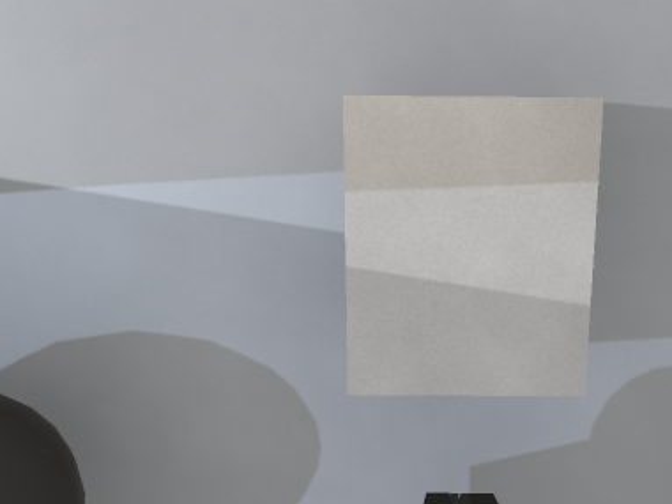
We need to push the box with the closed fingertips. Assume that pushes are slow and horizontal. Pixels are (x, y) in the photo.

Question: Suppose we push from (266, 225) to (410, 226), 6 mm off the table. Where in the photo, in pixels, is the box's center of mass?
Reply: (464, 238)

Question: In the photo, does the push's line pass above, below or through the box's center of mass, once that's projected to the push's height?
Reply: Through it

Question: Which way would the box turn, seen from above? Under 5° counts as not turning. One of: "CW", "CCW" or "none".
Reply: none
